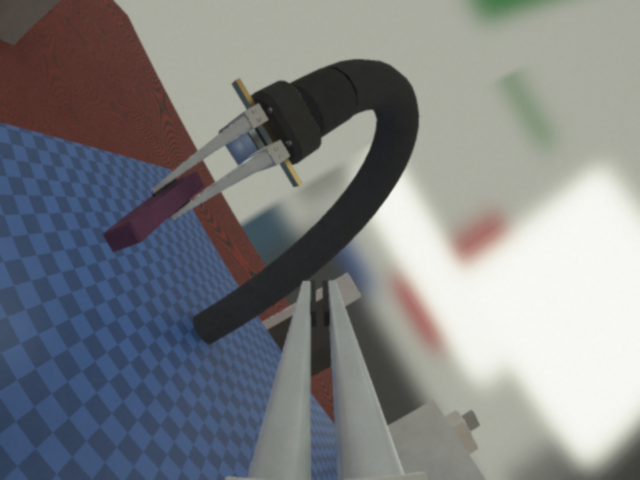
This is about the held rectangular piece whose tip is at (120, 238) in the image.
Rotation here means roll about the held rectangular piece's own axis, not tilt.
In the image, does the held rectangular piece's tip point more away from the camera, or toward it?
Toward
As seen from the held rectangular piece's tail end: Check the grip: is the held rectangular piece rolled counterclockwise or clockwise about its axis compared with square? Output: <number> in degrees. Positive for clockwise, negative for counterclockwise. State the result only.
-9
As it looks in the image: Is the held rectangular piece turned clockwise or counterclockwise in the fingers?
Clockwise
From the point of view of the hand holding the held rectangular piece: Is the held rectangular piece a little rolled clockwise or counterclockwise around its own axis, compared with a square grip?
Counterclockwise
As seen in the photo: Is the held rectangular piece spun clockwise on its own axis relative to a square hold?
Yes
